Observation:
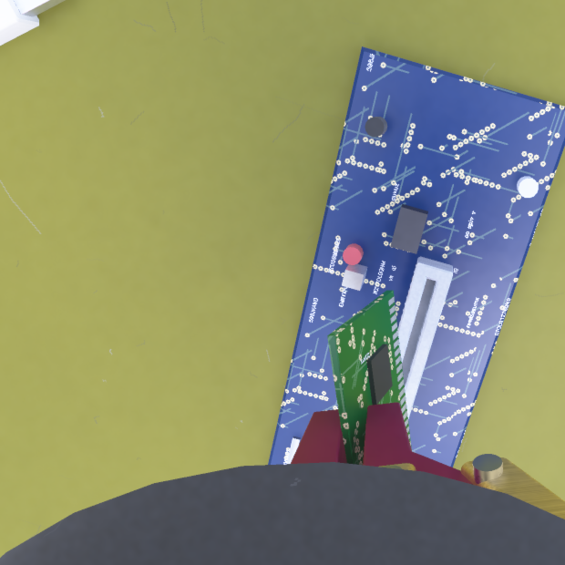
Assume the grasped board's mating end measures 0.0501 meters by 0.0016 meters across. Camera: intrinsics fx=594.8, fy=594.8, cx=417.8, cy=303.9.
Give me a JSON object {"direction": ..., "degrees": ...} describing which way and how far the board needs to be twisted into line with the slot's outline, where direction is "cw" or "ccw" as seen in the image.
{"direction": "cw", "degrees": 22}

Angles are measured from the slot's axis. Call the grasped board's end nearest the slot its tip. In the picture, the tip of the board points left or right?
right

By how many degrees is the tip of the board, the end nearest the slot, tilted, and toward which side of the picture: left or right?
14° to the right

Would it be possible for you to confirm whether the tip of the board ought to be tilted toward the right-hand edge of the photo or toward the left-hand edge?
It ought to be tilted toward the left-hand edge.

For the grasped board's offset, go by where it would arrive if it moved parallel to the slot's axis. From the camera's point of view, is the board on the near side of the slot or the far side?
The near side.

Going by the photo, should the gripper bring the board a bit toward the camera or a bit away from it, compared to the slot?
A bit away from the camera, 4.1 mm.
